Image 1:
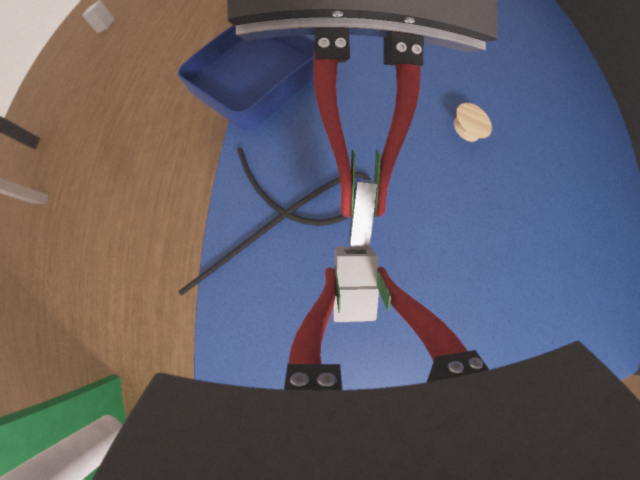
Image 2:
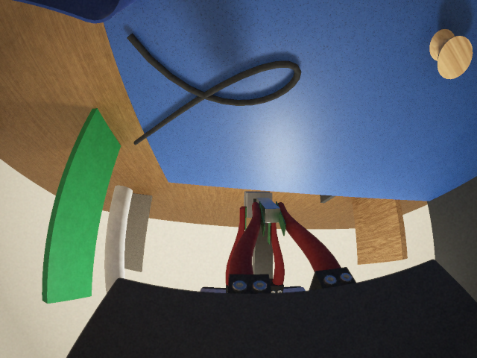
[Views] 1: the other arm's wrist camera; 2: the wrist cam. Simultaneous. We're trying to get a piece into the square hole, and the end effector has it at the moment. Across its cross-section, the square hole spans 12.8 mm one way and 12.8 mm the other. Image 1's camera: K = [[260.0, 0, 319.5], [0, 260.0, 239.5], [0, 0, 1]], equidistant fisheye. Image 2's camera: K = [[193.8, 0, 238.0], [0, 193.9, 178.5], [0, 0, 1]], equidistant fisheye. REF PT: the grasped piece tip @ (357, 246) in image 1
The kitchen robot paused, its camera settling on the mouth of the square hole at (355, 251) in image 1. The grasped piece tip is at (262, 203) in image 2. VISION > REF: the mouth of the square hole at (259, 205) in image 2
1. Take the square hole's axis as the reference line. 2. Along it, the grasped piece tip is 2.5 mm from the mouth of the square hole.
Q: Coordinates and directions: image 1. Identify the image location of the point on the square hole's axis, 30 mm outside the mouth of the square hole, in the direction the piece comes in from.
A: (356, 204)

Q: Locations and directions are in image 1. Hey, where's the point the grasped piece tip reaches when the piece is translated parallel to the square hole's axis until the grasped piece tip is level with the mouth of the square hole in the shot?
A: (357, 250)

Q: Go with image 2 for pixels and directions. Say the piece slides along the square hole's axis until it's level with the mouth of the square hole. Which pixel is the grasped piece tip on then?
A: (261, 203)

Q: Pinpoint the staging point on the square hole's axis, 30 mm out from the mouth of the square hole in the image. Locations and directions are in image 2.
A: (264, 207)

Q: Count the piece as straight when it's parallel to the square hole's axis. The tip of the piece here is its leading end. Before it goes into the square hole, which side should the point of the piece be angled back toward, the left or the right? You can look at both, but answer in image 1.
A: It should be angled back toward the right.

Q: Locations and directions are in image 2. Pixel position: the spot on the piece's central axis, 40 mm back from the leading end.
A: (271, 214)

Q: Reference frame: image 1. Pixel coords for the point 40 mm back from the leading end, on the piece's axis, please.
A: (365, 186)

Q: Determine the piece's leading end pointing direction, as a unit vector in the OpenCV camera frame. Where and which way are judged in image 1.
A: [-0.06, 0.92, 0.38]

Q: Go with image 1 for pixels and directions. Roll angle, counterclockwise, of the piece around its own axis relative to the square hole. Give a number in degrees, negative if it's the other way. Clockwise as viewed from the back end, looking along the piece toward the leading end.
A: 0

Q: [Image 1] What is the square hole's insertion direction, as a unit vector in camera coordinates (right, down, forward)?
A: [0.00, 0.97, 0.22]

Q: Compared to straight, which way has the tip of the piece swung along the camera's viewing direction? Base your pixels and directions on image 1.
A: Away from the camera

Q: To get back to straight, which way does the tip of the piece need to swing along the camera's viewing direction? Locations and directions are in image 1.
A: Toward the camera

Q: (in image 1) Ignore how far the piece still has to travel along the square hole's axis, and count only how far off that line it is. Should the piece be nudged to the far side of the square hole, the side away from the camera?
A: No

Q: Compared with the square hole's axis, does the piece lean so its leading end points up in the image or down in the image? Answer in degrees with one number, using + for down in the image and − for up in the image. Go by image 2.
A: -10

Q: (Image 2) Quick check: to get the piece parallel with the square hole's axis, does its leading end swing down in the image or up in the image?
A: down

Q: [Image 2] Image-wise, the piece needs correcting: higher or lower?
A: Lower

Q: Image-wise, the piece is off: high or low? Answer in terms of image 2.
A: High
